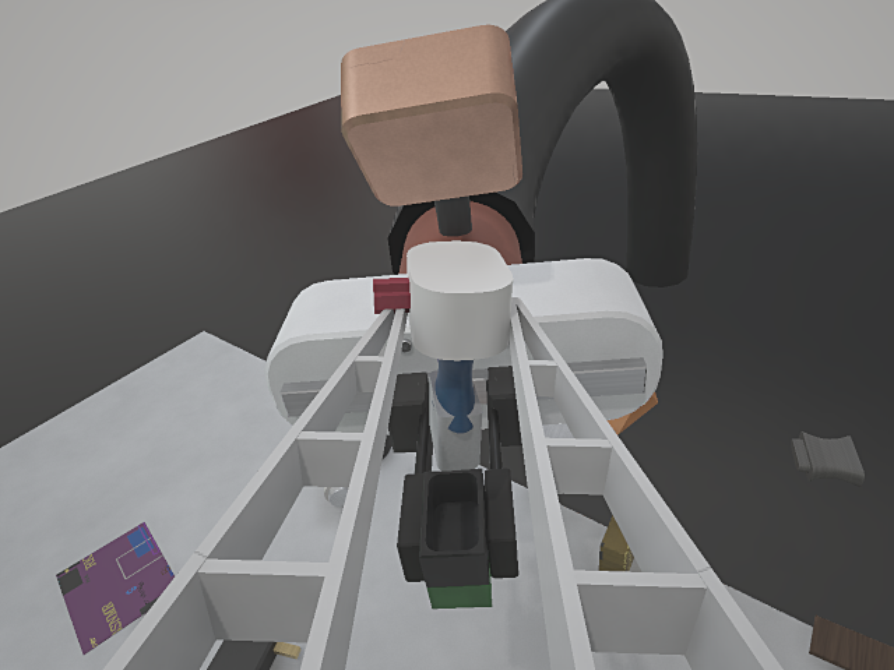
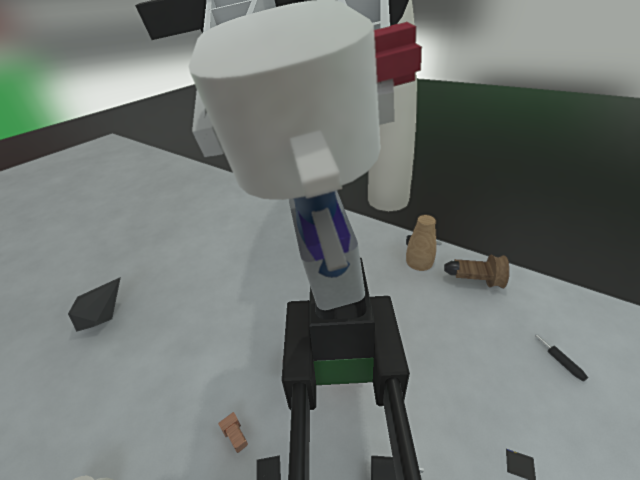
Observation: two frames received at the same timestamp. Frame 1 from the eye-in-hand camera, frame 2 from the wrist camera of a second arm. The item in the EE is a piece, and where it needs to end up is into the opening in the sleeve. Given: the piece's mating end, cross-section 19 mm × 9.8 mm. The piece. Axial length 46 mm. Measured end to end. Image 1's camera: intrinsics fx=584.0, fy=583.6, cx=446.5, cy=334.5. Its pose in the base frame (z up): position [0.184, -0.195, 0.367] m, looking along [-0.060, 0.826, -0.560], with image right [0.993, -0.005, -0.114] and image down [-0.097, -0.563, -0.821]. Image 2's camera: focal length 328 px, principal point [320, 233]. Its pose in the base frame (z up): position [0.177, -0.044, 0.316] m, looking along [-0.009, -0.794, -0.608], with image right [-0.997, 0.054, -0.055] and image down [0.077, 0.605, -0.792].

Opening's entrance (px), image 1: [452, 509]
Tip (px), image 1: [453, 444]
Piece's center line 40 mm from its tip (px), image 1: [457, 290]
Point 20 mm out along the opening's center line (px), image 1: [442, 455]
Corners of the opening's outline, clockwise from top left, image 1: [428, 474], [477, 471], [479, 549], [424, 551]
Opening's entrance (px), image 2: [338, 286]
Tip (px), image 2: [332, 271]
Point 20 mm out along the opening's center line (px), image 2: [335, 220]
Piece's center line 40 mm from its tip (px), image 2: [286, 79]
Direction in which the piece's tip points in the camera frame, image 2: [0.18, 0.70, 0.69]
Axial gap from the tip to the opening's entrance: 13 mm
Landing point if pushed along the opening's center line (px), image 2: [334, 313]
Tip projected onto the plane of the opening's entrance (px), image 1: [458, 478]
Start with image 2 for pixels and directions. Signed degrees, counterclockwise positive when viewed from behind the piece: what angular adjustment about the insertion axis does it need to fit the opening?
-9
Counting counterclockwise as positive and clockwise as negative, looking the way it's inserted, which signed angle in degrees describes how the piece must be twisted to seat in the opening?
-9°
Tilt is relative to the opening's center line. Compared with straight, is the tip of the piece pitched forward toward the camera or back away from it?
The tip is pitched back away from the camera.
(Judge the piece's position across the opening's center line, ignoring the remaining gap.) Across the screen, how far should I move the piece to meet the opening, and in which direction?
1 mm to the right
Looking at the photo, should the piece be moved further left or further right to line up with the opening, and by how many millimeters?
Further right, 1 mm
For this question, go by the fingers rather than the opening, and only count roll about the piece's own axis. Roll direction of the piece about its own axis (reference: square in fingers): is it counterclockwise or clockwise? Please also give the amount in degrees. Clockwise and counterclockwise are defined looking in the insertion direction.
Counterclockwise, 9°
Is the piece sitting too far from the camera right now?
No
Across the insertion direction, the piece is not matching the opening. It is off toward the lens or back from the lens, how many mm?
Toward the lens, 9 mm.
